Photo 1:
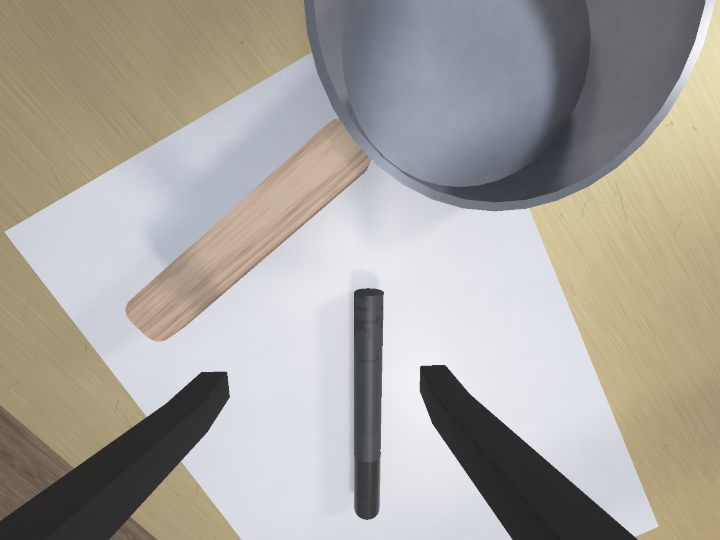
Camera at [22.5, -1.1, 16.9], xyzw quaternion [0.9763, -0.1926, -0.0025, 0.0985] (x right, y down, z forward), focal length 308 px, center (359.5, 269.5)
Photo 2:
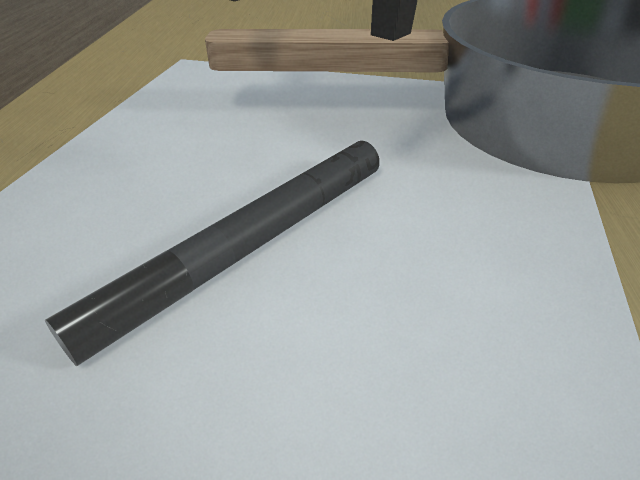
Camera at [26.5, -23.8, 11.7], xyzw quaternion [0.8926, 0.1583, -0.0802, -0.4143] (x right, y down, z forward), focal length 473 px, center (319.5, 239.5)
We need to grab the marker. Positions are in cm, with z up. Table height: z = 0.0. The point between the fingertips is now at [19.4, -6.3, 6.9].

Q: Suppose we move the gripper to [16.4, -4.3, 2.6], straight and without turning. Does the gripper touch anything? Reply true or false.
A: true
